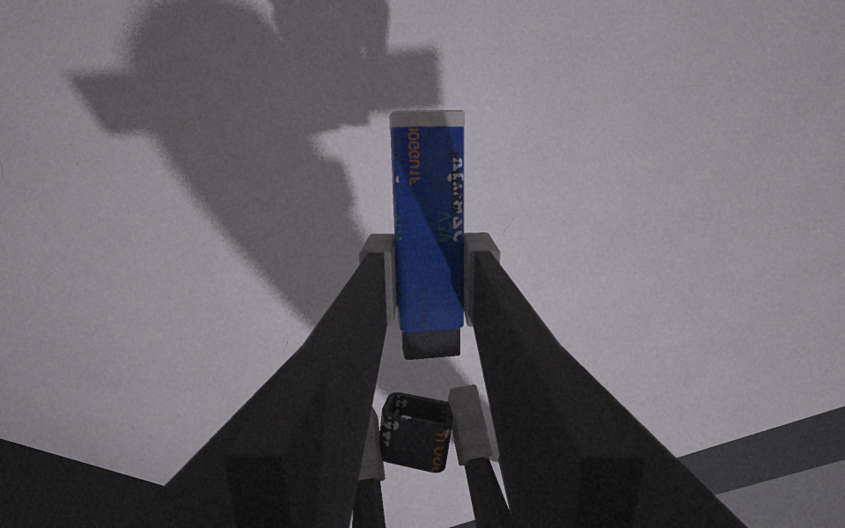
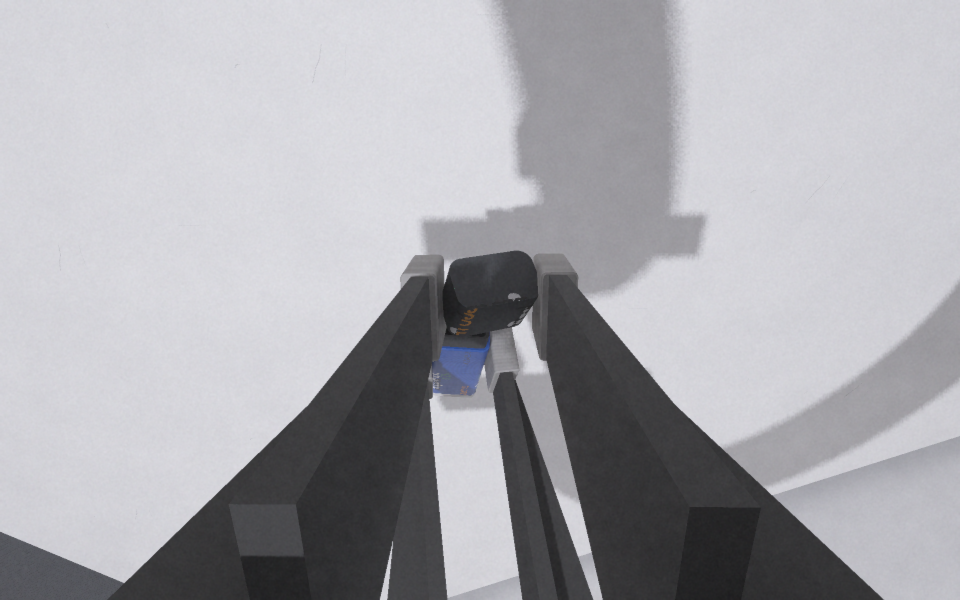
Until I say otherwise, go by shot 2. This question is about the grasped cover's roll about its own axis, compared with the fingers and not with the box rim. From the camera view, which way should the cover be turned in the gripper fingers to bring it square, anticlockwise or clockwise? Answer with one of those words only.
clockwise

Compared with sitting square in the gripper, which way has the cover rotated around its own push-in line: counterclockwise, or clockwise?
It has rotated counterclockwise, by 17.2 degrees.

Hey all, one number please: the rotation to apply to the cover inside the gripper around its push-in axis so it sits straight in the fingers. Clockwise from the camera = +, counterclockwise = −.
17.2°

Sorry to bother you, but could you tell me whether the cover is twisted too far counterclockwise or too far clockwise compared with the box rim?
Counterclockwise

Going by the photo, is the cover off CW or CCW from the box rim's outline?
It's off 18.4° CCW.

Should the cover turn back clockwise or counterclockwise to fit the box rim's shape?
clockwise

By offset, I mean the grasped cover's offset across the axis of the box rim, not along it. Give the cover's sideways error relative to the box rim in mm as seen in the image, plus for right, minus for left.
+5.9 mm

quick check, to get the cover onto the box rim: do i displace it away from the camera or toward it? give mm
away from the camera, 2.6 mm

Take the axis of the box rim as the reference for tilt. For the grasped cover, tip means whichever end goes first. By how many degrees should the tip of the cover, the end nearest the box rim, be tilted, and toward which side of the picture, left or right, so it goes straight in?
6.3° to the right

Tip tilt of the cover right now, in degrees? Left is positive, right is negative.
+6.3°

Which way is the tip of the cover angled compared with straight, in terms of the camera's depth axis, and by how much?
Toward the camera, 4.3°

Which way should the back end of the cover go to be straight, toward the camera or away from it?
Toward the camera, by 4.3°.

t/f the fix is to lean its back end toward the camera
true
